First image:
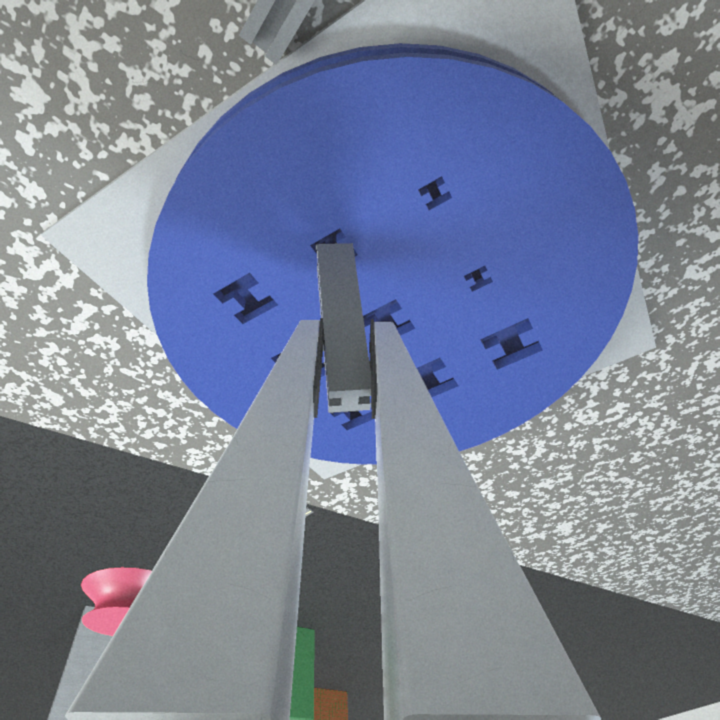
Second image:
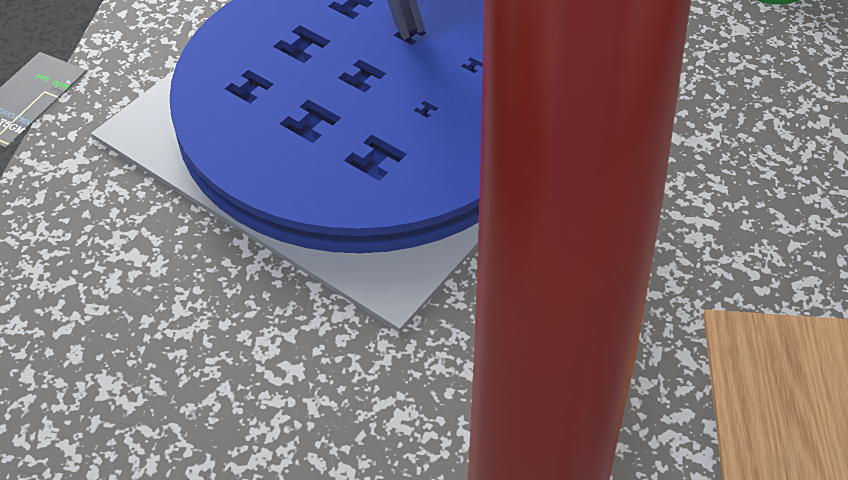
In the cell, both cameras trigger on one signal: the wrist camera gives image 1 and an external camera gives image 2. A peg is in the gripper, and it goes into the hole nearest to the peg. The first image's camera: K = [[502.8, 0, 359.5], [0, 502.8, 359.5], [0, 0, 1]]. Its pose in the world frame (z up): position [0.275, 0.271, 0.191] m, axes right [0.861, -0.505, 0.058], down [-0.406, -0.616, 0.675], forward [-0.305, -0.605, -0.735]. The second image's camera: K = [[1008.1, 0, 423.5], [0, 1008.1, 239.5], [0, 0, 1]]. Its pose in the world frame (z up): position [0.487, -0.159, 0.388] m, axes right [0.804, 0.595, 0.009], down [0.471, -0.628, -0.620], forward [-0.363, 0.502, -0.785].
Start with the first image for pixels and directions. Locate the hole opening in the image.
(334, 250)

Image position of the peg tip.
(334, 256)

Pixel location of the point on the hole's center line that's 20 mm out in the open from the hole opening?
(335, 279)

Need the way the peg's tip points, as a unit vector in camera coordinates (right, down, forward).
[-0.11, -0.83, 0.55]

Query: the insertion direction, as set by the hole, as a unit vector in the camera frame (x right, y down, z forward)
[-0.06, -0.68, 0.74]

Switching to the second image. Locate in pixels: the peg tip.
(409, 27)

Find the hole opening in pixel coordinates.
(410, 34)

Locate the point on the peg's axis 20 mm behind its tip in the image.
(402, 1)

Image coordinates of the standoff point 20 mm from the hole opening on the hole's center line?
(409, 4)

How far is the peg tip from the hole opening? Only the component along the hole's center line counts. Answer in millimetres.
4.8 mm

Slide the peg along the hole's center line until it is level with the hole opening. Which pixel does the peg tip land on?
(410, 34)

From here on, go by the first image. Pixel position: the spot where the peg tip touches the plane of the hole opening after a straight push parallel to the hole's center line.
(334, 250)

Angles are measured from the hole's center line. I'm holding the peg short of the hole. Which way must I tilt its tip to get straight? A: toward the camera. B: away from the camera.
B

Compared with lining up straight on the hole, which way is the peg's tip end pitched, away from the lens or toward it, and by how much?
Toward the lens, 14°

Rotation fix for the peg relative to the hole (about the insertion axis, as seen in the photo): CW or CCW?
CCW

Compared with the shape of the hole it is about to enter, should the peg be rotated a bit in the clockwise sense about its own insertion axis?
No

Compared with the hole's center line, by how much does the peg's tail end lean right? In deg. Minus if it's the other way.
3

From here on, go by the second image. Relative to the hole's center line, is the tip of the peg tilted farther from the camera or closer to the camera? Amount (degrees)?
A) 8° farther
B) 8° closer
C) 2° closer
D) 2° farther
A

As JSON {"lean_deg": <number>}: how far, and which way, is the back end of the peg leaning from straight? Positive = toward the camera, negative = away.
{"lean_deg": 8}
